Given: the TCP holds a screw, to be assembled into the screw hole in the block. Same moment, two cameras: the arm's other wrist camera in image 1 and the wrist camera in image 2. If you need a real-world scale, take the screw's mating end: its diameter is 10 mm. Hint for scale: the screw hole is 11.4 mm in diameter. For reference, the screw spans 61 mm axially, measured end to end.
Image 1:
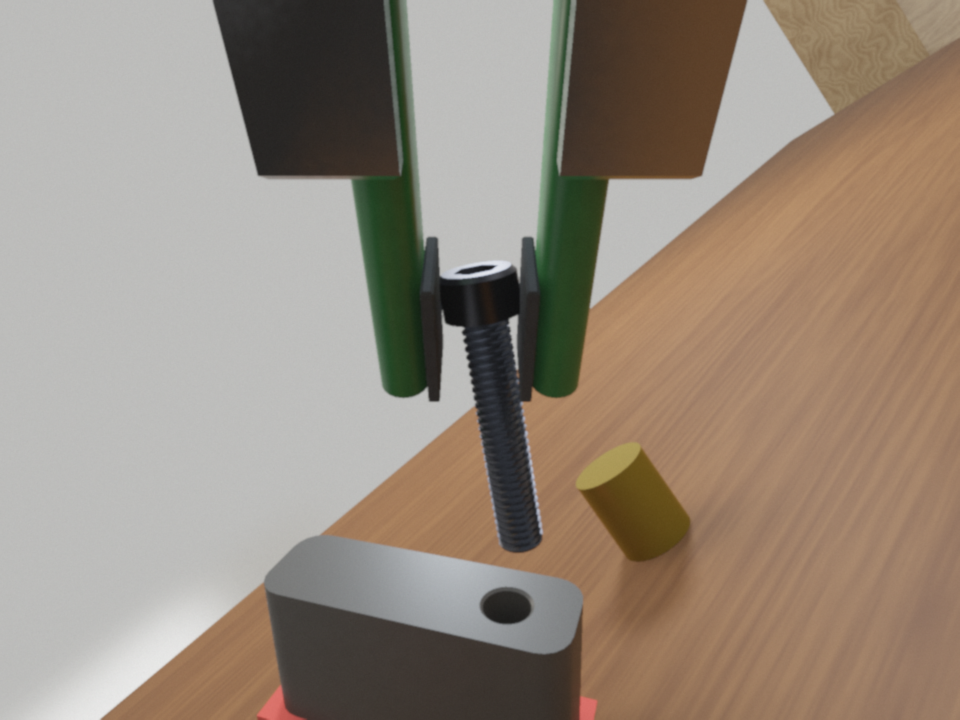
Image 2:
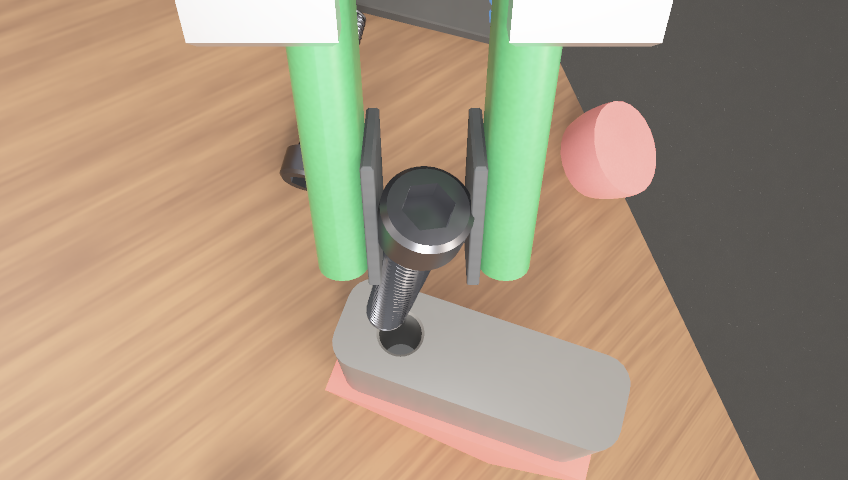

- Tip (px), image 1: (521, 540)
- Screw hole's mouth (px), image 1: (506, 604)
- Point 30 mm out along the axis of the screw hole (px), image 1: (504, 490)
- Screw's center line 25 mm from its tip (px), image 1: (504, 439)
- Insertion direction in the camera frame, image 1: [0.03, 0.95, 0.32]
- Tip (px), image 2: (386, 311)
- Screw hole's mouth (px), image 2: (400, 332)
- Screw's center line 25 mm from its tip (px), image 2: (399, 278)
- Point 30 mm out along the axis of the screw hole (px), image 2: (400, 299)
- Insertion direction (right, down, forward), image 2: [-0.03, 0.38, 0.93]
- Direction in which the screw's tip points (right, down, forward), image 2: [-0.16, 0.37, 0.91]
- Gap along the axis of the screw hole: 17.8 mm
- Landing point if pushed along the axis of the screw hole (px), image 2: (387, 330)
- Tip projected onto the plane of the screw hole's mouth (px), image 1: (521, 606)
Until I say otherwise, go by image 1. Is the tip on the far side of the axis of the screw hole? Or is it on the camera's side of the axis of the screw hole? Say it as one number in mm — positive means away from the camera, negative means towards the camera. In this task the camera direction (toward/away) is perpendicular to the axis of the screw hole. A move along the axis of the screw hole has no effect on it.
-0.5
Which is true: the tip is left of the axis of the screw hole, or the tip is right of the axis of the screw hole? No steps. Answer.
Right
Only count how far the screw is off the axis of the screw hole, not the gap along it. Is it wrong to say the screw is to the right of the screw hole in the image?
No
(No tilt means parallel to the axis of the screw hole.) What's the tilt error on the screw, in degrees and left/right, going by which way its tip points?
7.6° right
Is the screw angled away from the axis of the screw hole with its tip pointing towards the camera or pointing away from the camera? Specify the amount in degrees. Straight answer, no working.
0.4° away
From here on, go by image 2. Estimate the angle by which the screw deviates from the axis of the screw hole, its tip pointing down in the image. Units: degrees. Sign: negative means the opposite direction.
0.0
